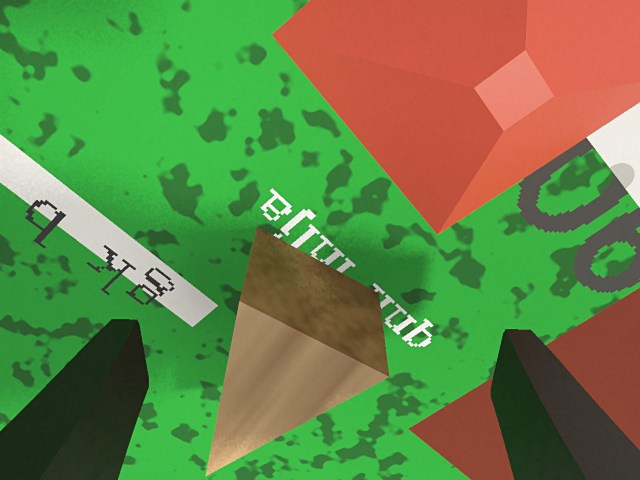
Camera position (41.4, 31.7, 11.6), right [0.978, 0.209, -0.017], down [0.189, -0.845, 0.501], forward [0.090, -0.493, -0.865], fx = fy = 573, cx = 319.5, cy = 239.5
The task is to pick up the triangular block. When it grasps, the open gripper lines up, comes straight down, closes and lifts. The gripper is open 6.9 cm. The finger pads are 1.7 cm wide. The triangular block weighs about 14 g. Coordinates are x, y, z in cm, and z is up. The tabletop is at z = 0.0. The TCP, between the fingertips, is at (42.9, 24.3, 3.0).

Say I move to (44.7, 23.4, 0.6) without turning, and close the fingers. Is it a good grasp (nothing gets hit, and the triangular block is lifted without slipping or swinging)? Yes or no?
No
